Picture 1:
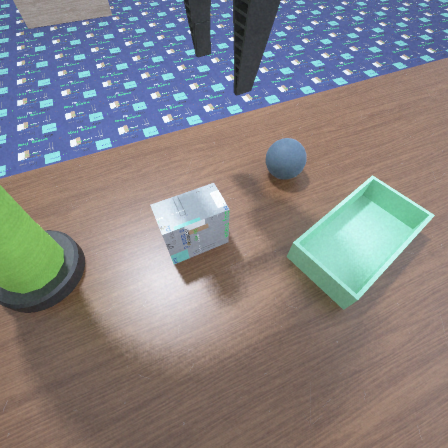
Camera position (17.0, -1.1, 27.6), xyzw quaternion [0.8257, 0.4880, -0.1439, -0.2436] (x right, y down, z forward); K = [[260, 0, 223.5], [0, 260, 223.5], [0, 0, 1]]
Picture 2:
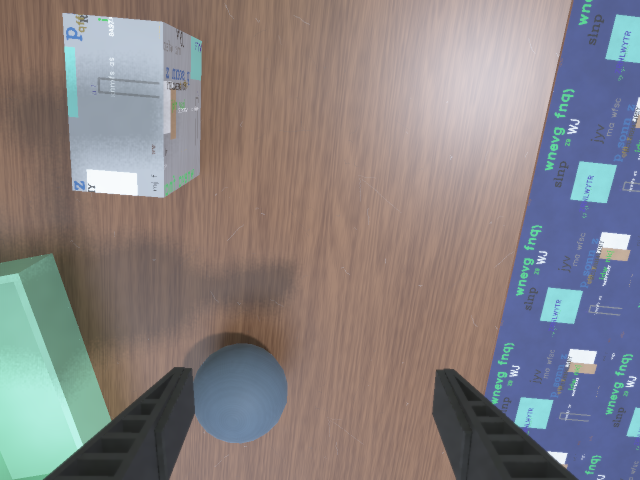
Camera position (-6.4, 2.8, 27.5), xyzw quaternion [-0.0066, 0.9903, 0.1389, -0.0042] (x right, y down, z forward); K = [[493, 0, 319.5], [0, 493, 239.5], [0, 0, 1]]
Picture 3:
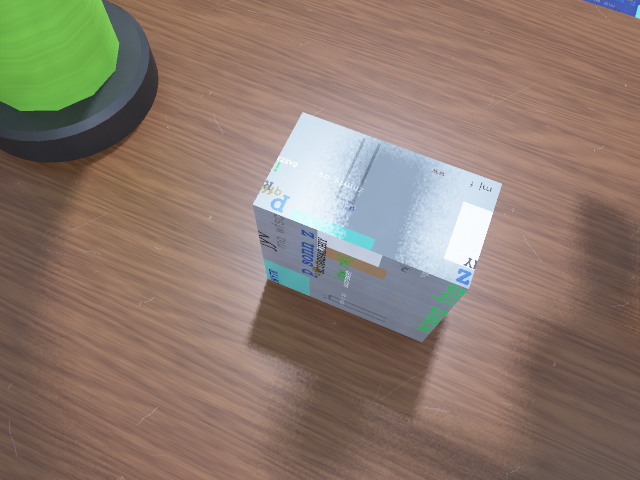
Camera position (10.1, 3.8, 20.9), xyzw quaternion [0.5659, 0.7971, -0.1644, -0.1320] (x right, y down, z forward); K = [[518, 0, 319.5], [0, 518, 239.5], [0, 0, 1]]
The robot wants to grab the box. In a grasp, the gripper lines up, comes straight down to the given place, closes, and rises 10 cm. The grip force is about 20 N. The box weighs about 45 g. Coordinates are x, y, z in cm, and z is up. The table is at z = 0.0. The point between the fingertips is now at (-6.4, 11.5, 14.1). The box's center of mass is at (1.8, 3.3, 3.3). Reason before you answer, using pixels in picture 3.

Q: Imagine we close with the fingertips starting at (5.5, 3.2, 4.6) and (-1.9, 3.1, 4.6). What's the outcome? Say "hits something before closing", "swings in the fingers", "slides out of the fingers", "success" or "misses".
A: Open fingertips: (334, 318) and (394, 139)
Their height above the table: 4.6 cm
Way in: clear.
The fingers overlap it by 2.1 cm from their tips.
Width at the pads: 3.9 cm
Once gripped, the pads press on it head-on.
Weight: about 45 g
Center of mass: (367, 238), 0.2 cm horizontally from the middle of where it's gripped
The pads can hold that.
Answer: success
